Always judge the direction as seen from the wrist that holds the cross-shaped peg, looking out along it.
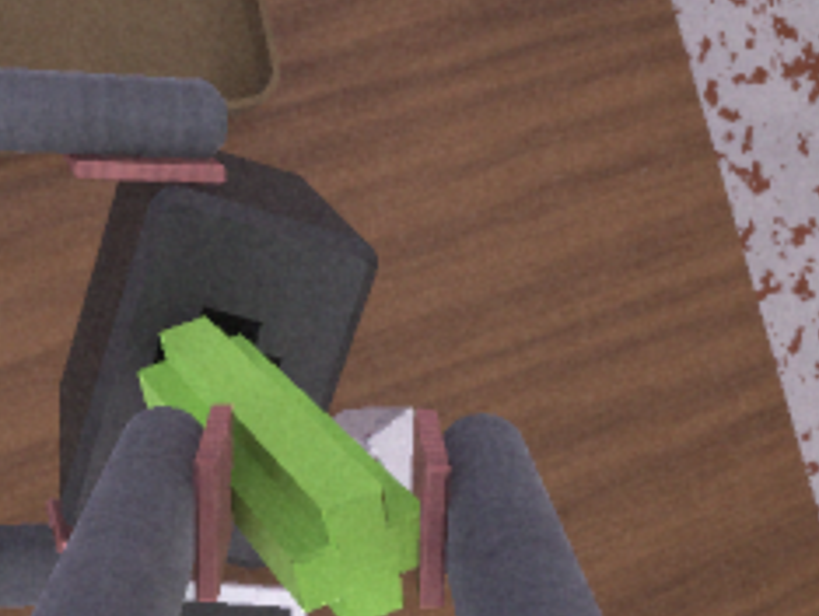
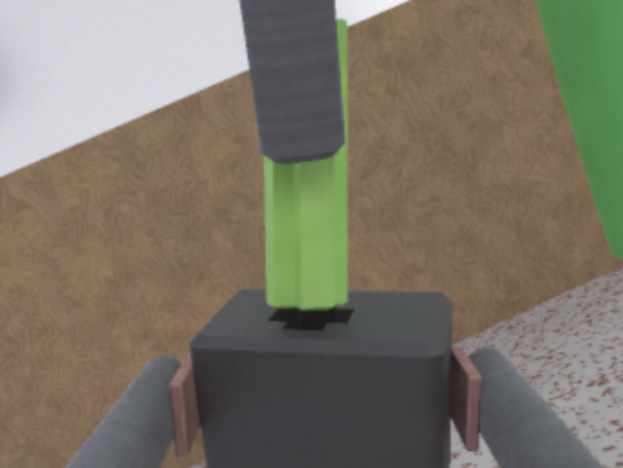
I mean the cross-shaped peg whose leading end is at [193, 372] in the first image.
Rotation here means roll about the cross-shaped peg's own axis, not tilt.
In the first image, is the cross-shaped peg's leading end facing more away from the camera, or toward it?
Away
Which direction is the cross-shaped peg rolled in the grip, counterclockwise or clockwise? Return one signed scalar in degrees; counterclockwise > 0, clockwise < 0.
13
